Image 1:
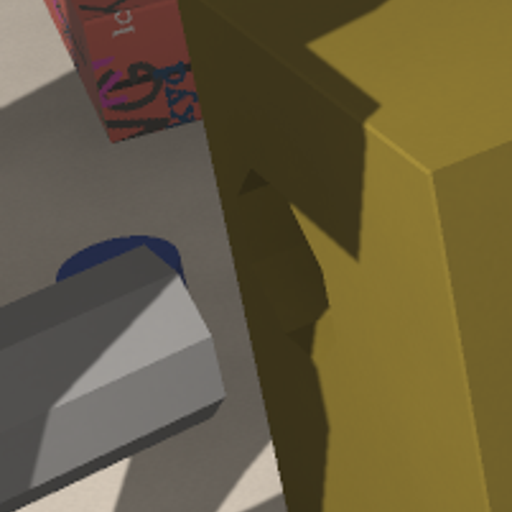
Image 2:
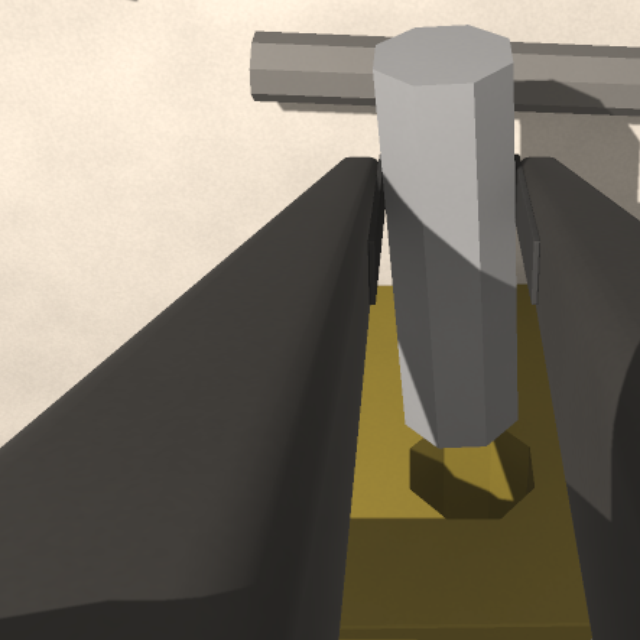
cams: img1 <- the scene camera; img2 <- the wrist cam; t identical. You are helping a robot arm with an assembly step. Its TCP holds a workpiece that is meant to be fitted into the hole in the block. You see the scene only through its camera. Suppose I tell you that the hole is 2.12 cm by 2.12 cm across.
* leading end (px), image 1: [178, 331]
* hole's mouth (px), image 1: [285, 267]
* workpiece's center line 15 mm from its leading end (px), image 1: [48, 390]
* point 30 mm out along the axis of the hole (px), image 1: [24, 372]
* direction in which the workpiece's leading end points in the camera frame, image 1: [0.78, -0.37, 0.50]
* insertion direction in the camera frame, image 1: [0.82, -0.34, 0.47]
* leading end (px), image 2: [460, 404]
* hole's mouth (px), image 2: [471, 467]
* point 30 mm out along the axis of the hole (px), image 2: [474, 336]
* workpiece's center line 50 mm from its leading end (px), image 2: [447, 146]
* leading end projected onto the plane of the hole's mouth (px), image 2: [459, 461]
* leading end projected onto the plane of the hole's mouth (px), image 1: [295, 284]
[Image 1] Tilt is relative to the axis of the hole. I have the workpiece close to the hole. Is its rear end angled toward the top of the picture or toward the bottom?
Bottom
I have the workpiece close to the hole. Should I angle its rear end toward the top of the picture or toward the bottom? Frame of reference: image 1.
Top
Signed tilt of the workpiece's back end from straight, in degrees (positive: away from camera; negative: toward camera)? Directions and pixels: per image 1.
-2°
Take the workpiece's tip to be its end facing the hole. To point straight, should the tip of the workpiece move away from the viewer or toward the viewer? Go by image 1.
toward
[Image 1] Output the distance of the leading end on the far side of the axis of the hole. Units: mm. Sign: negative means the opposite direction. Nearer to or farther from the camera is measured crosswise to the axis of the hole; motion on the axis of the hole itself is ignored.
-1.0
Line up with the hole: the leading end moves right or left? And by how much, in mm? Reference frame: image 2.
right, 2.0 mm
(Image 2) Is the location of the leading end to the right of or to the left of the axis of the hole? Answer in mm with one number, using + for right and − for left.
-2.0
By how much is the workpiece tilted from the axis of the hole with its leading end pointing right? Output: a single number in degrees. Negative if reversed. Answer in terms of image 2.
3
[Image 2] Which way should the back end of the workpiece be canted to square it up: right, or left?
It should be canted right.
